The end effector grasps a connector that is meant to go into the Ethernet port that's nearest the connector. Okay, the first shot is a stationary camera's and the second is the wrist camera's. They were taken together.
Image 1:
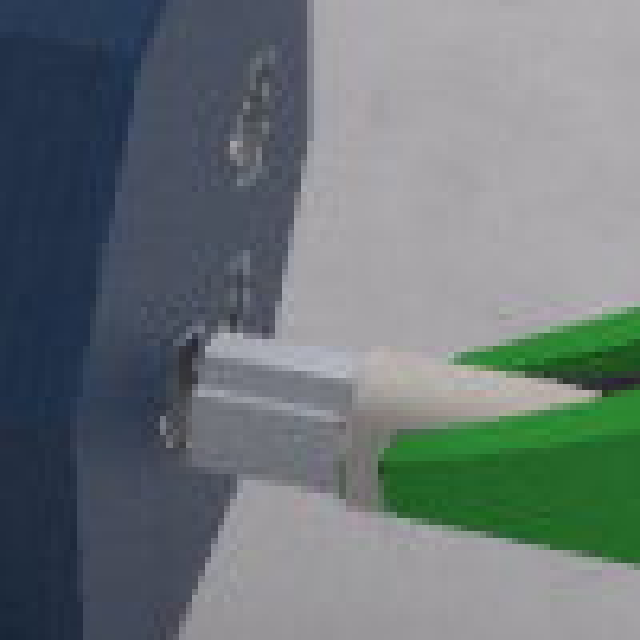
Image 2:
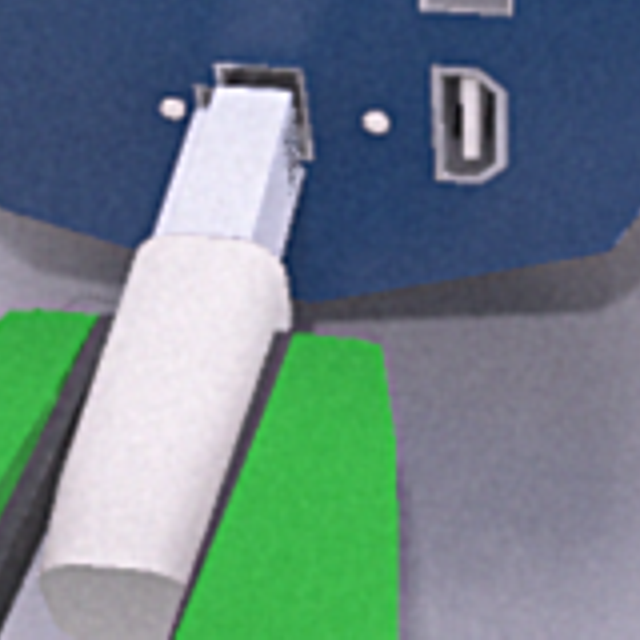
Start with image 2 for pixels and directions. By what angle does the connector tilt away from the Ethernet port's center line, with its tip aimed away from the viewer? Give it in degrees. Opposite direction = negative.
0
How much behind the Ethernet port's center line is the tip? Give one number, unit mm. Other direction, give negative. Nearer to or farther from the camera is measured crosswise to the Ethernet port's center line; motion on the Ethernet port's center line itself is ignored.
0.0
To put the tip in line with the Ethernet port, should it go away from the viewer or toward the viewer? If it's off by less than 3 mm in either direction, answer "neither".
neither
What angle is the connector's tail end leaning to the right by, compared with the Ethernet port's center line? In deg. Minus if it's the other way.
0
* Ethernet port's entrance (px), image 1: (184, 394)
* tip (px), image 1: (202, 397)
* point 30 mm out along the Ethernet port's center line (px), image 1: (493, 451)
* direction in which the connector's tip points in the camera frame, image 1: [-0.95, -0.18, 0.26]
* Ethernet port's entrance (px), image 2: (265, 112)
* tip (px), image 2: (260, 129)
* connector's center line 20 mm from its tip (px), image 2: (200, 339)
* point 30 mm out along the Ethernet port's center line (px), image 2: (170, 443)
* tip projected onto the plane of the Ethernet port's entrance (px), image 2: (265, 112)
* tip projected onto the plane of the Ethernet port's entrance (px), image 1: (184, 394)
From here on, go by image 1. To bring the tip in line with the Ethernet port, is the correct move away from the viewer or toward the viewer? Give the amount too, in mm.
0.0 mm
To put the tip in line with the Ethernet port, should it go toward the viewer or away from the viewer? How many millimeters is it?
0.0 mm
